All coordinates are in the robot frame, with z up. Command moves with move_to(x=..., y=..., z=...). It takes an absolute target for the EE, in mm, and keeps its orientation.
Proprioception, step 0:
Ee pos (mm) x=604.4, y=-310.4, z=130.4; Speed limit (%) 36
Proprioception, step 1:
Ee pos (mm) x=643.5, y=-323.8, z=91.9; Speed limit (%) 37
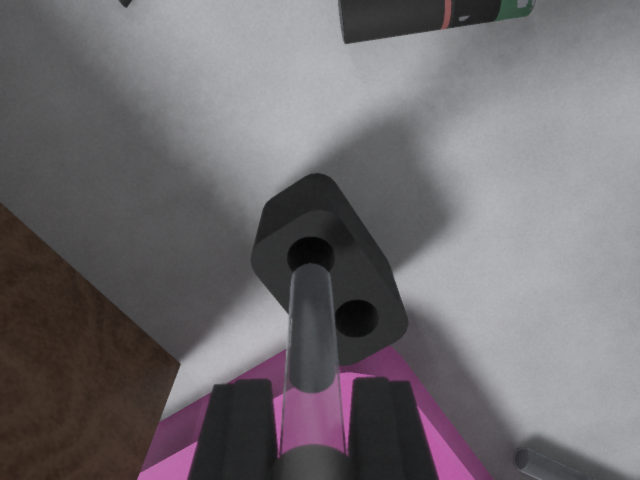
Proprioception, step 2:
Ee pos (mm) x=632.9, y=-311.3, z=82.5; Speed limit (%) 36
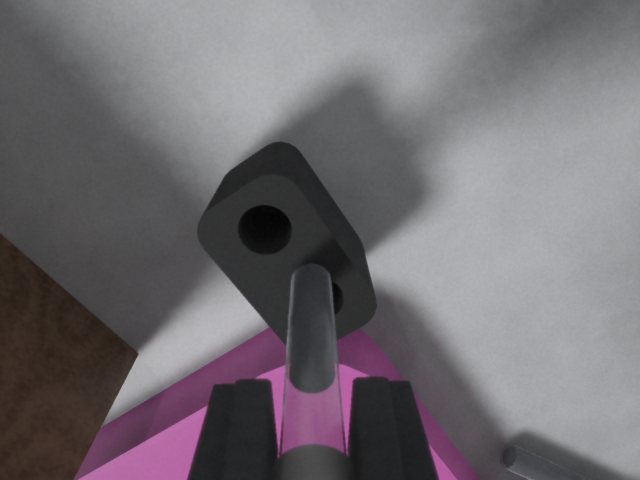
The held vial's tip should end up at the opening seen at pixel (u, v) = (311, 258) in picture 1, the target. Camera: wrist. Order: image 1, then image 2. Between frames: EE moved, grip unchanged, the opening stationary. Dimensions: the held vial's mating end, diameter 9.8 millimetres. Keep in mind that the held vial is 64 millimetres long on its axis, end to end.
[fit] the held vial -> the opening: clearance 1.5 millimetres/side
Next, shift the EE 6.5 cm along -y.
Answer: move_to(x=632.9, y=-376.3, z=82.5)
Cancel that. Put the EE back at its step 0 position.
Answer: move_to(x=604.4, y=-310.4, z=130.4)
